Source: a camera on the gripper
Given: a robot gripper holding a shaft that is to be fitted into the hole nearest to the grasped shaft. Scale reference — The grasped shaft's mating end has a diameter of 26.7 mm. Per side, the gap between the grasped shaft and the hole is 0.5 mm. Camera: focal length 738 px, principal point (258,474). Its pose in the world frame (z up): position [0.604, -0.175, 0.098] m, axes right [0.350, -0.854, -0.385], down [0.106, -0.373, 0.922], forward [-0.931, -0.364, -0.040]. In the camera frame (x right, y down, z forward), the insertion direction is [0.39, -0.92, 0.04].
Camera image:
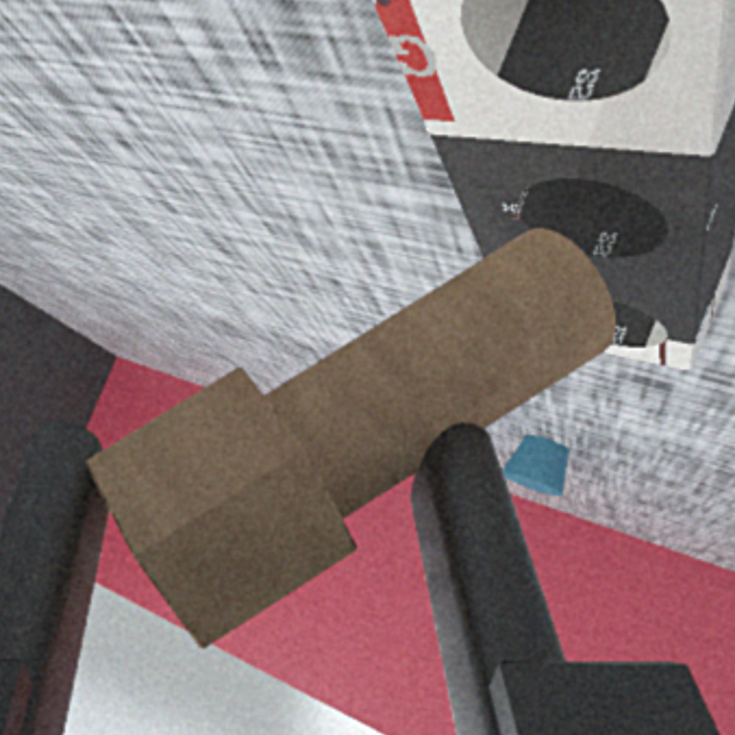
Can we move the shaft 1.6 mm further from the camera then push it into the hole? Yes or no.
No. Swing the shaft's tail end 32.7° to the right and 13.4° further from the camera, pivoting on its tip. Then make that move, and push it straight in.
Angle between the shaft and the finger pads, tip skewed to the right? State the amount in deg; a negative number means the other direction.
+57.4
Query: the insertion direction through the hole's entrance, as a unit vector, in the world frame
[0.00, 0.00, -1.00]
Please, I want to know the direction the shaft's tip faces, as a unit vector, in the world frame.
[0.17, -0.55, -0.82]
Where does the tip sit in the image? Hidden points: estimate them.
(561,294)
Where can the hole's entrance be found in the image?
(589,220)
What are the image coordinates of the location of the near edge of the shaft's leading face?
(586,256)
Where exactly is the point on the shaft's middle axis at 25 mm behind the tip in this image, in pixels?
(451,364)
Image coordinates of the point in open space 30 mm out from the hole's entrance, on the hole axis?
(531,365)
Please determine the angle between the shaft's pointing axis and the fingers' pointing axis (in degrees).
64.9
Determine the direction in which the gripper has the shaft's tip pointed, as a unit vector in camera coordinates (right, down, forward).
[0.84, -0.53, 0.07]
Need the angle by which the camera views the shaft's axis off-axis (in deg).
60.5
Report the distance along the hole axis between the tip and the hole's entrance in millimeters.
15.9 mm
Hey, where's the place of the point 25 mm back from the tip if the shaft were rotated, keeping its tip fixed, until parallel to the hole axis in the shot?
(511,417)
